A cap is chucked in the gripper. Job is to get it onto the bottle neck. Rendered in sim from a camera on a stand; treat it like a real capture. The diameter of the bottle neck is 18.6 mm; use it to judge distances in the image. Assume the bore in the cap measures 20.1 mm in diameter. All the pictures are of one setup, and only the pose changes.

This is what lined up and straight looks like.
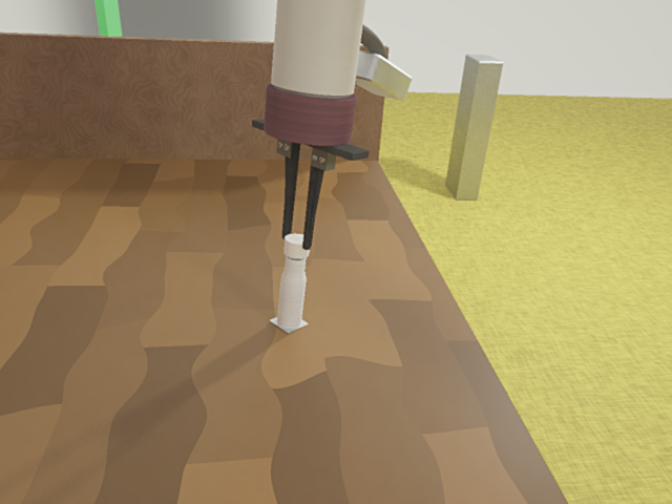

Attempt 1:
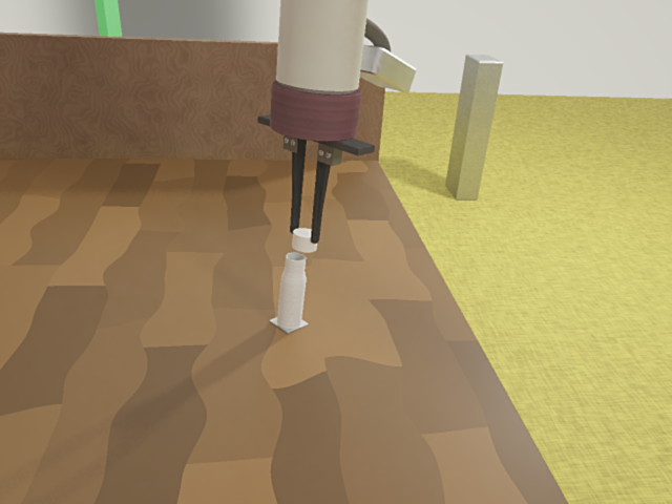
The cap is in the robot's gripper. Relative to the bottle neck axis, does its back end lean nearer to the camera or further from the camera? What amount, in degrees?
2 degrees further
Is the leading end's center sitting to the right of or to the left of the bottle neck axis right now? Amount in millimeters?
6.5 mm right
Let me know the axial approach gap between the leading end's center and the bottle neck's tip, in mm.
6.5

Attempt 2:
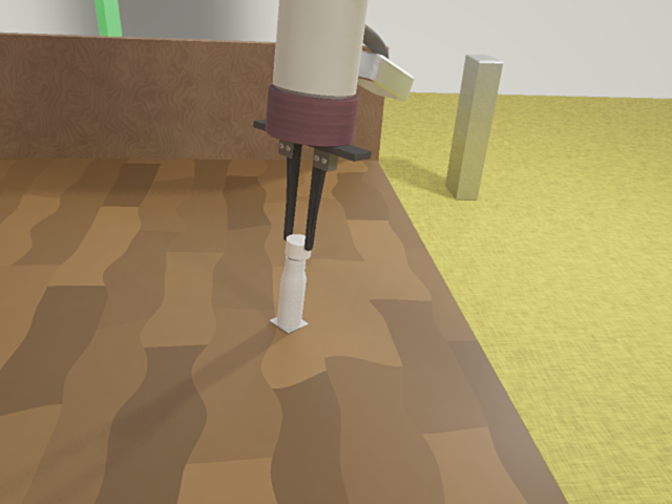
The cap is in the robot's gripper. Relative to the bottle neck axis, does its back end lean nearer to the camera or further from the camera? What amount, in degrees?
2 degrees nearer
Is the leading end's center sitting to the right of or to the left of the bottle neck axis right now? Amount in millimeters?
1.2 mm right
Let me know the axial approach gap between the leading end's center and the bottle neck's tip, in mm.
3.5

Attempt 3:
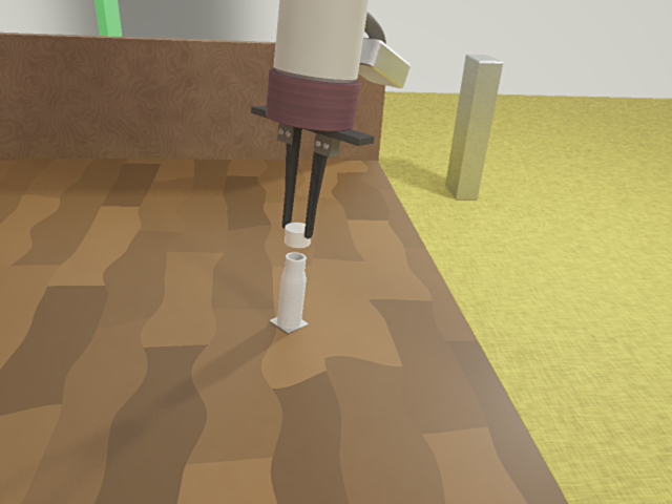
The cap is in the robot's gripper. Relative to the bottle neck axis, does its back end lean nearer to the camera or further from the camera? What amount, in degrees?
1 degree nearer
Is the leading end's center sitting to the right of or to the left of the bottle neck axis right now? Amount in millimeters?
0.1 mm left
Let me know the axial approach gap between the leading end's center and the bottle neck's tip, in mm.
15.5

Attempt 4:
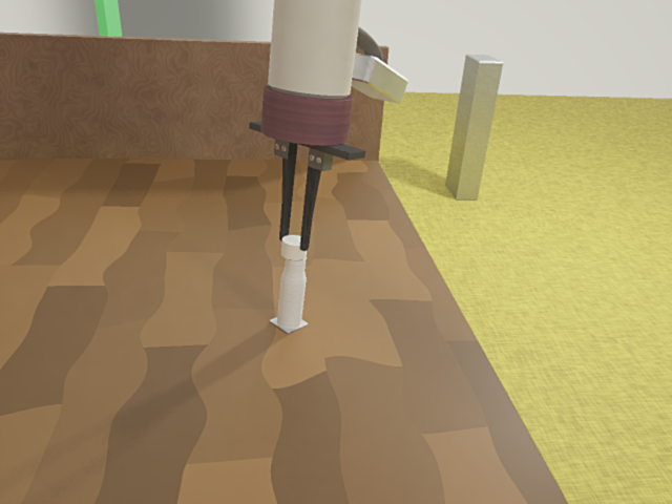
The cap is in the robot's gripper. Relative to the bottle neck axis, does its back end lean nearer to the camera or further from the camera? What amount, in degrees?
0 degrees
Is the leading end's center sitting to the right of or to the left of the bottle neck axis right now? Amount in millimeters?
2.2 mm left
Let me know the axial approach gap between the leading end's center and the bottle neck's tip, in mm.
1.6

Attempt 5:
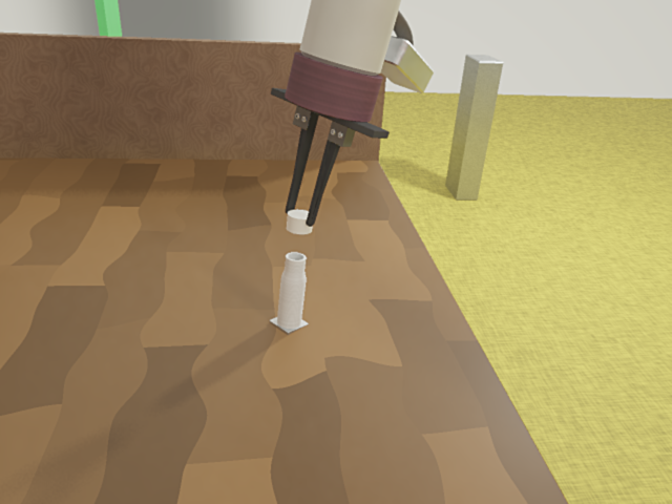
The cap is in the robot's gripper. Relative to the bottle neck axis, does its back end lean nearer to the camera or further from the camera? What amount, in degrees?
0 degrees
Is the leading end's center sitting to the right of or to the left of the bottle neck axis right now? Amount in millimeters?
0.2 mm right
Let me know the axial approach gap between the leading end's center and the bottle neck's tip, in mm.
27.0

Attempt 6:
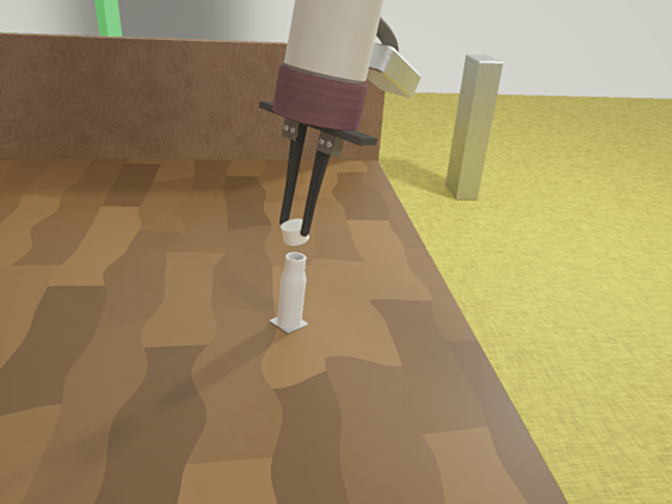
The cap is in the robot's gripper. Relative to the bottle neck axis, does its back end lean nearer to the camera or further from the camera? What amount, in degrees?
6 degrees nearer
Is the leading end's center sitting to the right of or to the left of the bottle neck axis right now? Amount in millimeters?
1.2 mm left
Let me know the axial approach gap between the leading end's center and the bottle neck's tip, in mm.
17.9

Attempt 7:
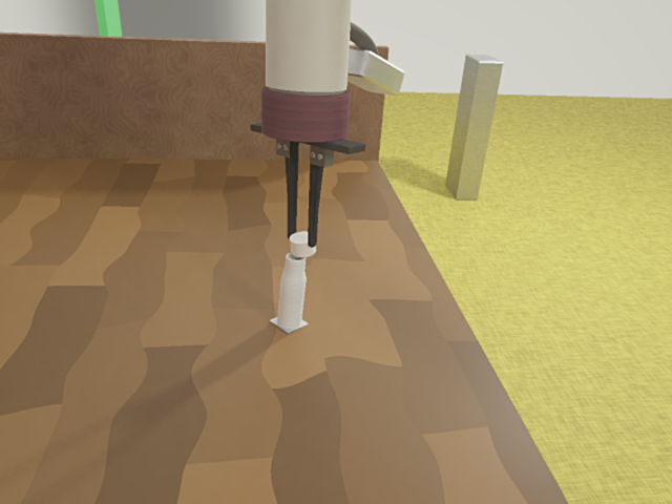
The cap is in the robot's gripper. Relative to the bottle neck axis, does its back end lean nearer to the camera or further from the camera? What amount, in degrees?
6 degrees nearer
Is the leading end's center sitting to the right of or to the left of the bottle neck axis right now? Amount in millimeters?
6.5 mm right
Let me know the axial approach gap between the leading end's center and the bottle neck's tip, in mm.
2.4
